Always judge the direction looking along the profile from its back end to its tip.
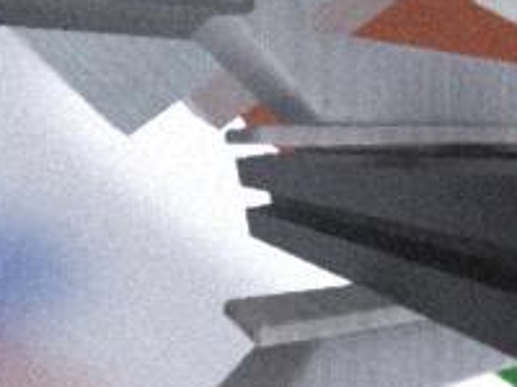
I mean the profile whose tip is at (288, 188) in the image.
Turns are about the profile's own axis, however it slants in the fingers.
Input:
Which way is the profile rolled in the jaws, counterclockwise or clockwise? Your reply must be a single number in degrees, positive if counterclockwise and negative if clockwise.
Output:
9.1

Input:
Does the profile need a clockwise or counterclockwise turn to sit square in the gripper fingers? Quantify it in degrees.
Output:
9.1° clockwise
